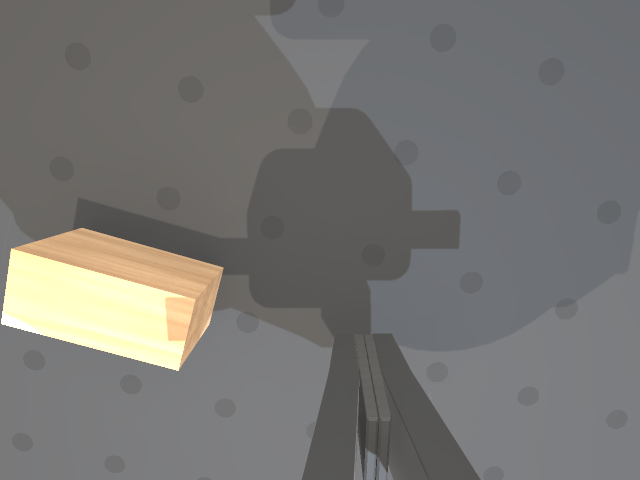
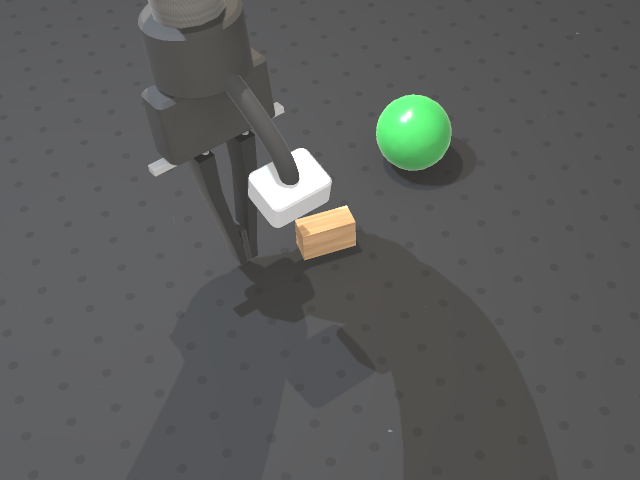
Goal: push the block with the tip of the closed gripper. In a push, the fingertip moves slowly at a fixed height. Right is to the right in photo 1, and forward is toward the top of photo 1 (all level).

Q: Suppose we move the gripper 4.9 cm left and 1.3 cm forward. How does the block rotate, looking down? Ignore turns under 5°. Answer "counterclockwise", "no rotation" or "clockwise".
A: no rotation

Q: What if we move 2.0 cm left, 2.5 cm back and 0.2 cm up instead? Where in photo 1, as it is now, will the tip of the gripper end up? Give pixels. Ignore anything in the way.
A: (293, 443)
